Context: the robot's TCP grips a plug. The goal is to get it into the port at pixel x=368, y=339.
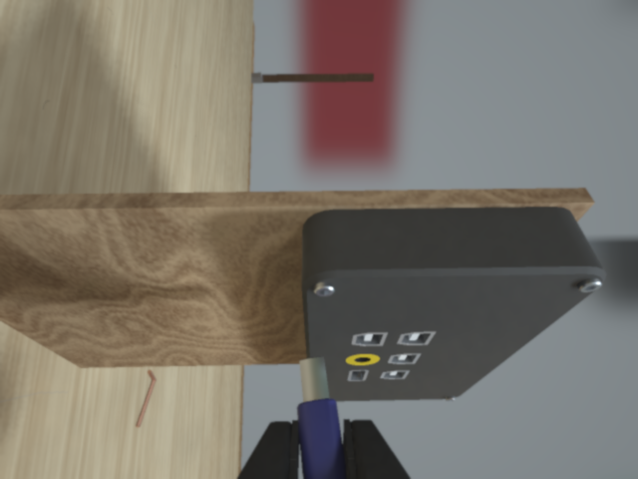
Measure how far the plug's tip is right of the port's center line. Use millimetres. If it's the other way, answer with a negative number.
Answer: -17.9

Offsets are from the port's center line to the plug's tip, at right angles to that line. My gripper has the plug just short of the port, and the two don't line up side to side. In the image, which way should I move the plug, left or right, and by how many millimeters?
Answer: Right, 17.9 mm
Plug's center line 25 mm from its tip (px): (322, 456)
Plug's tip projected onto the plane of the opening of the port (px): (311, 341)
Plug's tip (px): (311, 361)

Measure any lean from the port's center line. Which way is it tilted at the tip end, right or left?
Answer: left

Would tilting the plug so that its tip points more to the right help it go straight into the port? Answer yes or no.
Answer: yes
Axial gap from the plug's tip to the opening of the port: 6.4 mm
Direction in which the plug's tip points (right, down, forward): [-0.13, -0.80, 0.59]
